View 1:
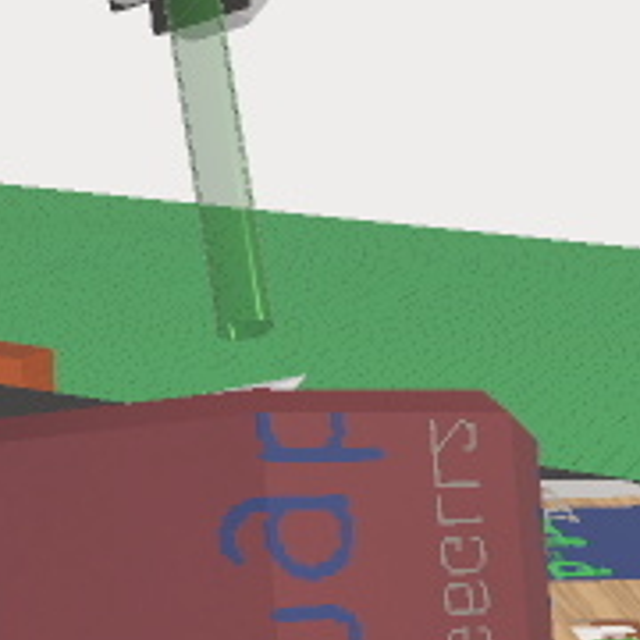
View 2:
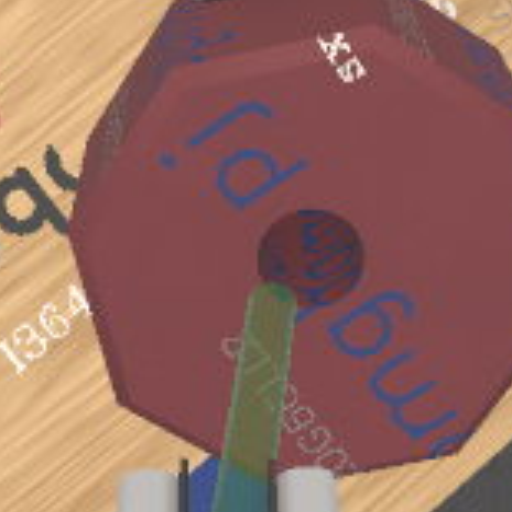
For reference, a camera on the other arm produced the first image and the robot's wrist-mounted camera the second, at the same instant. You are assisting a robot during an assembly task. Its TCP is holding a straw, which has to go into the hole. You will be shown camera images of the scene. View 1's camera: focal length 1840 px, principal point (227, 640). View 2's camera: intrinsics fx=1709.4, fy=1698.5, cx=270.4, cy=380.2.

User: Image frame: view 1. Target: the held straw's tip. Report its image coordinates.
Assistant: (245, 330)
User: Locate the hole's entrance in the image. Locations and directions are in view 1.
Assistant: (241, 435)
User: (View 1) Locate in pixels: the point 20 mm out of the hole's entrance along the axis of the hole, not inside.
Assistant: (222, 201)
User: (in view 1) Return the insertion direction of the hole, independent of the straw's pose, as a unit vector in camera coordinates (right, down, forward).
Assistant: [0.08, 1.00, -0.01]
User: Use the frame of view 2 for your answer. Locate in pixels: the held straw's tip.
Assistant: (272, 303)
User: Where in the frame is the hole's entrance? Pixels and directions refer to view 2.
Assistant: (310, 259)
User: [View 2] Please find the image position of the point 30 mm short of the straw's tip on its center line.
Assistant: (246, 474)
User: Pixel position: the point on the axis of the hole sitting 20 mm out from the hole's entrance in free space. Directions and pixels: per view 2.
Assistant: (320, 335)
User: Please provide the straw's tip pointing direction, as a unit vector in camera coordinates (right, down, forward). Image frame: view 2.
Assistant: [0.08, -0.56, 0.82]
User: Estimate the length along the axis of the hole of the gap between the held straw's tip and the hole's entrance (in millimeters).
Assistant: 9.7 mm
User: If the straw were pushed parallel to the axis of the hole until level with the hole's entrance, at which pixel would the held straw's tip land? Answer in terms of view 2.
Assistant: (269, 267)
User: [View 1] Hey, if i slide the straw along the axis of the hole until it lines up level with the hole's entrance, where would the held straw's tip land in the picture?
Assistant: (254, 440)
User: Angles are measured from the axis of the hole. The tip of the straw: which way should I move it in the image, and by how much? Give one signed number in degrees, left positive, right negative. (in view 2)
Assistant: 6.9°
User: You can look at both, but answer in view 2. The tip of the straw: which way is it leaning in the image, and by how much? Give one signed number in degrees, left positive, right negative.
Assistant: -6.9°
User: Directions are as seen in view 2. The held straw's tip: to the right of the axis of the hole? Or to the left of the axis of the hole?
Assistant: left
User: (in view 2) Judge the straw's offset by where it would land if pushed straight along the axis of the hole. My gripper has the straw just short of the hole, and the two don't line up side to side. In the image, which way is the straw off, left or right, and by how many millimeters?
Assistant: Left, 4.6 mm
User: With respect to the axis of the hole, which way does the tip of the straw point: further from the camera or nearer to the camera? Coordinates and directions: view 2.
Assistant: nearer
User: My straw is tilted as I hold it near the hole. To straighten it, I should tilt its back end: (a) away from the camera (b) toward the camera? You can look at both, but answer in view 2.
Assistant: b
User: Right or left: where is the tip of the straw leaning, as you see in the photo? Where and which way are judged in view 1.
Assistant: right
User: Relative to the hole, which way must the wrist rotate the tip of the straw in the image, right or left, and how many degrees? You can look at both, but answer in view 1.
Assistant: Left, 4.4 degrees
